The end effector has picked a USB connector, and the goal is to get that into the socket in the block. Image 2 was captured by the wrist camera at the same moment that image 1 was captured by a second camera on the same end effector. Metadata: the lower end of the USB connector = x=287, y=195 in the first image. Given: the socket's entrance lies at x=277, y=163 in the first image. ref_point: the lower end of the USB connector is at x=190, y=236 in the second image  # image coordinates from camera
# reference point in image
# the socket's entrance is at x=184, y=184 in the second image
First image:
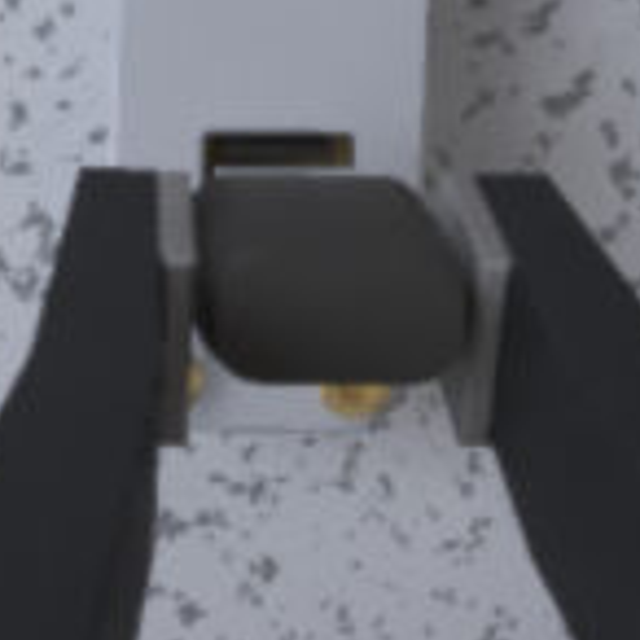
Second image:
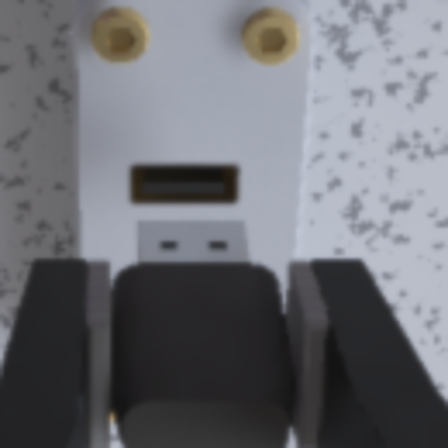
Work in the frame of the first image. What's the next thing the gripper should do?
It's lined up and straight, so guide it straight in.

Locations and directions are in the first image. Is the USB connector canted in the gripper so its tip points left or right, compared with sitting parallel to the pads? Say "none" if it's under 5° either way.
none

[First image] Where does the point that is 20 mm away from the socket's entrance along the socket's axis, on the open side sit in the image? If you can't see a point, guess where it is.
x=299, y=219

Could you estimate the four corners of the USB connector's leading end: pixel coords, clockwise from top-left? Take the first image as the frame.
x=213, y=167, x=363, y=169, x=360, y=223, x=211, y=221

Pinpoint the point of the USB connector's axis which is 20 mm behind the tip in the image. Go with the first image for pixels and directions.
x=314, y=261

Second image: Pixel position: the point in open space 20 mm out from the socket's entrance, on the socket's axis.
x=192, y=276

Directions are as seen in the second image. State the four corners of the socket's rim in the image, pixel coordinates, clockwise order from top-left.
x=130, y=165, x=239, y=165, x=237, y=203, x=130, y=203

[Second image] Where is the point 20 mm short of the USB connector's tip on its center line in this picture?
x=198, y=340

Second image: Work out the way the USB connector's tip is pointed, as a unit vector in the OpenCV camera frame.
[0.01, -0.55, 0.83]

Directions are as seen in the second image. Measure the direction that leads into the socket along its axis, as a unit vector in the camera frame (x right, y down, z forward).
[0.00, -0.55, 0.83]

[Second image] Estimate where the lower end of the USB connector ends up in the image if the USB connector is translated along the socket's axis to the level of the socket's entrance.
x=185, y=183

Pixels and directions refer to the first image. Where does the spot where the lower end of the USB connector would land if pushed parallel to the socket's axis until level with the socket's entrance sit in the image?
x=275, y=164

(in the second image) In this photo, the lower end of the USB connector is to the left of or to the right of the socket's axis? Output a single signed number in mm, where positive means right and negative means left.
0
